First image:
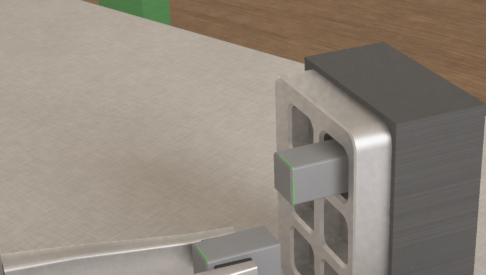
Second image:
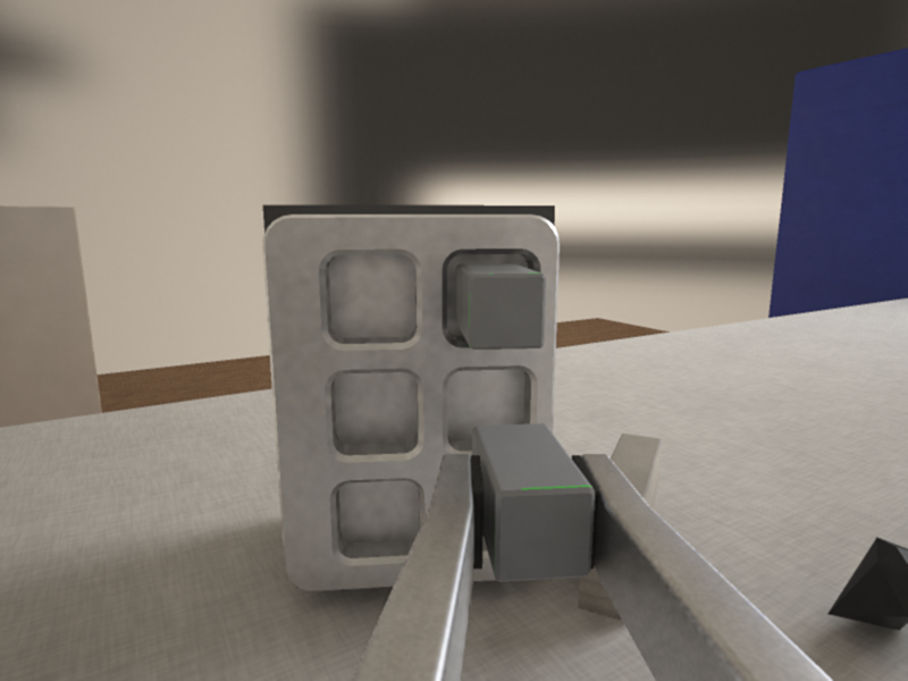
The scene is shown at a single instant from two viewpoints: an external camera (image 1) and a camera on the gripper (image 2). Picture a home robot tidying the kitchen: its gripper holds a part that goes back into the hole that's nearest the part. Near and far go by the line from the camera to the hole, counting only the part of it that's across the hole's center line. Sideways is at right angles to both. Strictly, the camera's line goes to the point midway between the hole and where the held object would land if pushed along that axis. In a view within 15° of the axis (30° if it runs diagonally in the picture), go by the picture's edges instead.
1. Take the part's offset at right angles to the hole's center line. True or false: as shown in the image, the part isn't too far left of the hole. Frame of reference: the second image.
False

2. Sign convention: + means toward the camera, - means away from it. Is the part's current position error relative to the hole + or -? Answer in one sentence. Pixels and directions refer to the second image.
The error is -.

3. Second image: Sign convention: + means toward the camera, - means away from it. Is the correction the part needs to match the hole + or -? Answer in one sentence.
The correction is +.
